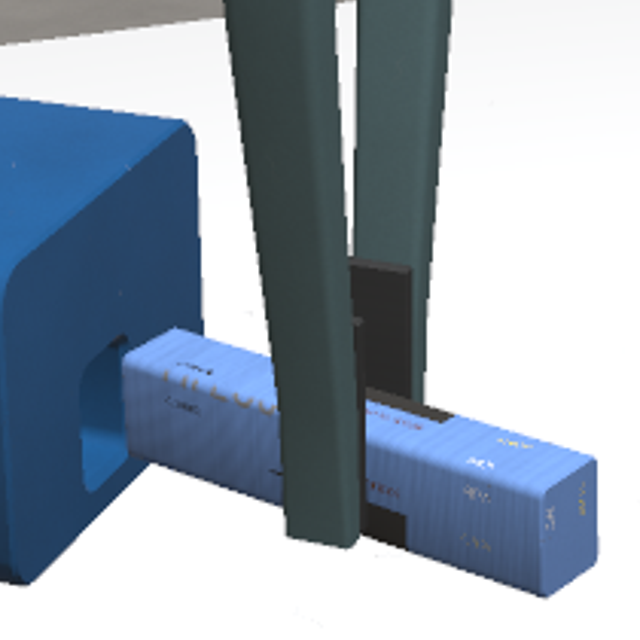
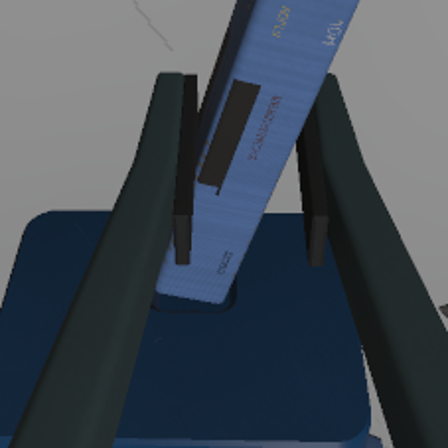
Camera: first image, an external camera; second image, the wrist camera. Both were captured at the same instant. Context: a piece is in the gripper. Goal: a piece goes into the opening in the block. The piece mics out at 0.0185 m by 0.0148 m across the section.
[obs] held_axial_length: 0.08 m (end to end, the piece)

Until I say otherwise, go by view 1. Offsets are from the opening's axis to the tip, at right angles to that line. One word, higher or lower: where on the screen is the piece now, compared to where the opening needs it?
higher

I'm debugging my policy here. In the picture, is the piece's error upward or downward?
Upward

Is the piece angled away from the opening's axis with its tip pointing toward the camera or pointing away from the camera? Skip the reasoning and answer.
away

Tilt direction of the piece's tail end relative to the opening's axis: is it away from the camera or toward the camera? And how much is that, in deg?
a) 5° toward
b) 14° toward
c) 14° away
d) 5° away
b

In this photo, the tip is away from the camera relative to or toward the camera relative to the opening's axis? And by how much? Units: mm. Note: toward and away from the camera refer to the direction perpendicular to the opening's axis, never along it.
2.5 mm toward

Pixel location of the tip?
[152, 391]

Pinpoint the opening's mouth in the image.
[106, 412]

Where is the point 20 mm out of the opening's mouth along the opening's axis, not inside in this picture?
[218, 432]

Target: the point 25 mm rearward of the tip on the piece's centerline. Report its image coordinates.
[273, 431]

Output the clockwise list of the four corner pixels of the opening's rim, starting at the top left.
[82, 377], [125, 336], [130, 446], [88, 489]

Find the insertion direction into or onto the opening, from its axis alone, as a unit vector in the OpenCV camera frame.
[-0.86, -0.11, 0.50]

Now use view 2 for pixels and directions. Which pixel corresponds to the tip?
[190, 262]

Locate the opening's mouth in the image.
[192, 268]

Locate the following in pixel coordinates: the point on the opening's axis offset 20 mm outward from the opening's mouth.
[190, 204]

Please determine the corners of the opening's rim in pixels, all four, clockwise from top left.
[158, 232], [230, 233], [229, 307], [150, 306]

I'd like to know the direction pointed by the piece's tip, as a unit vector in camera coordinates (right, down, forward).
[-0.27, 0.77, 0.57]

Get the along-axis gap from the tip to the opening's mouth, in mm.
8.4

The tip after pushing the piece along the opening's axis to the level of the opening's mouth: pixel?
[191, 288]

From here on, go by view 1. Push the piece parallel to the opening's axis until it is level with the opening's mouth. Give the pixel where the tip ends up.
[105, 383]

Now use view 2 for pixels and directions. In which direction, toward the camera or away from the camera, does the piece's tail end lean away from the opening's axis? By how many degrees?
2° toward

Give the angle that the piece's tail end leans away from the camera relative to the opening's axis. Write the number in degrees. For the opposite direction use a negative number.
-2

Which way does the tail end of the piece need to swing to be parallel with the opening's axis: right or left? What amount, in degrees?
15° left

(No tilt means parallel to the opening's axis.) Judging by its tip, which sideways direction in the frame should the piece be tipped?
Right
